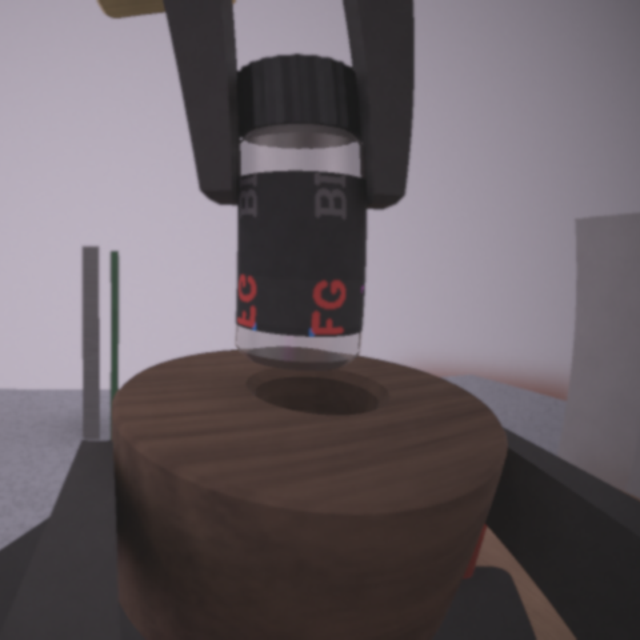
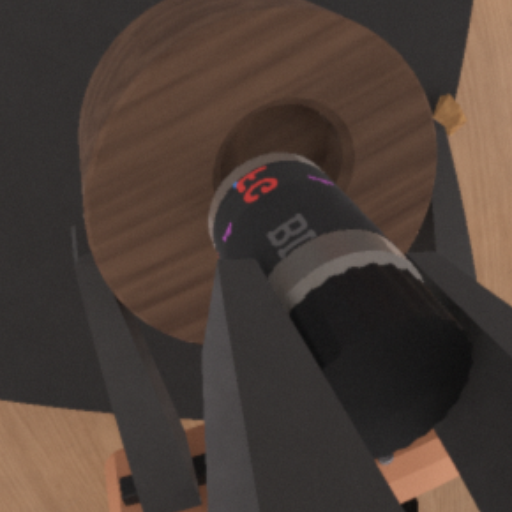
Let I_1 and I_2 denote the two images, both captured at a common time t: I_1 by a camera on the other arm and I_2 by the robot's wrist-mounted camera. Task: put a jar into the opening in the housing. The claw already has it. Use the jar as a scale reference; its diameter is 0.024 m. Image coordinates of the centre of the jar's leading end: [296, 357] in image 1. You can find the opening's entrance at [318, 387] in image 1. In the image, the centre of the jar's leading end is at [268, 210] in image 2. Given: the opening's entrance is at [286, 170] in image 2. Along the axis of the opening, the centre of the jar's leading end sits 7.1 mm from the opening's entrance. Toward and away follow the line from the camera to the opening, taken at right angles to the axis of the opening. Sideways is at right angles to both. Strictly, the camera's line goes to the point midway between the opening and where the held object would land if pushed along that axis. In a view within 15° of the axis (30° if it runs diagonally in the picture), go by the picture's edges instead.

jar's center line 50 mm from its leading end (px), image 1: [297, 88]
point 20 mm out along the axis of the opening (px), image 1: [326, 286]
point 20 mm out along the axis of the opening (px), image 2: [323, 218]
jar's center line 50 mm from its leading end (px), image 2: [382, 382]
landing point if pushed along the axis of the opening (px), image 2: [258, 193]
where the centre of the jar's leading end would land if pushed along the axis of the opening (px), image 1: [293, 393]

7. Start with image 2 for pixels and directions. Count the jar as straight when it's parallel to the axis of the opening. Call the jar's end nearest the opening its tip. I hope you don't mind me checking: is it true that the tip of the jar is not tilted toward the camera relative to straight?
Yes

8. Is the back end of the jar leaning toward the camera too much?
Yes

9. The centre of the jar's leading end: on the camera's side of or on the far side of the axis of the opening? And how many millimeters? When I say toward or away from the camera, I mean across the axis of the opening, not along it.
far side, 0.3 mm

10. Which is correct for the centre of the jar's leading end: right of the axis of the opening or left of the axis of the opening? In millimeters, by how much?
left, 7.0 mm

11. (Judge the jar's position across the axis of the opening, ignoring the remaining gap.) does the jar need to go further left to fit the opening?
no

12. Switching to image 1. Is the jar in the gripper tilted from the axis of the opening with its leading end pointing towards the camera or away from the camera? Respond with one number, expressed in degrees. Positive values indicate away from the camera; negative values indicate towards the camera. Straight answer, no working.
-2.3

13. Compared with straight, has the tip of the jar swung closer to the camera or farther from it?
closer
